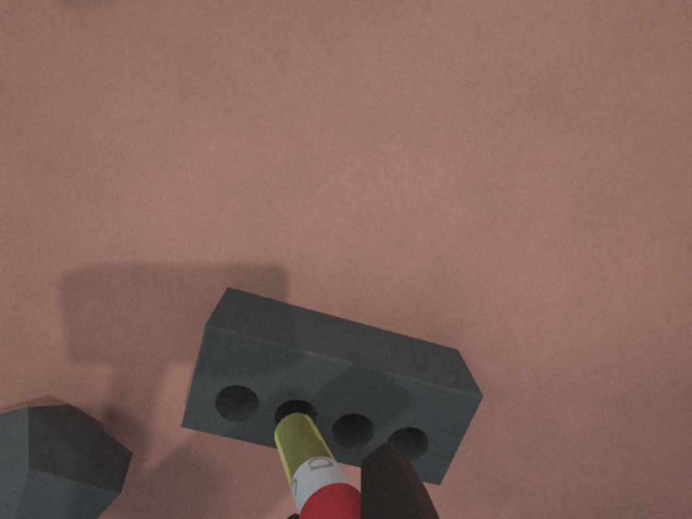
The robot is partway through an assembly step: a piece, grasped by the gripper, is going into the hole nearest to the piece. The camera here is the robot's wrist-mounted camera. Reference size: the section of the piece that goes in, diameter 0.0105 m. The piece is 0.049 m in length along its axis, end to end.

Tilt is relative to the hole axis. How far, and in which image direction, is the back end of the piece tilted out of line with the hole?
14° to the right
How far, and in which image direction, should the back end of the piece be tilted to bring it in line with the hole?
14° to the left
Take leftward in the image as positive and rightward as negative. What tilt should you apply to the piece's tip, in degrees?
-14°
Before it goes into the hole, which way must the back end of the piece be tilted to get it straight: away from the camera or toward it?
The back end must be tilted 17° away from the camera.
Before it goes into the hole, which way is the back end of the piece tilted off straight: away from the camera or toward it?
The back end is tilted 17° toward the camera.
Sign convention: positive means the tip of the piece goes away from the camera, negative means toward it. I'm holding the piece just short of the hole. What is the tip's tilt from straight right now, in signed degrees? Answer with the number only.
17
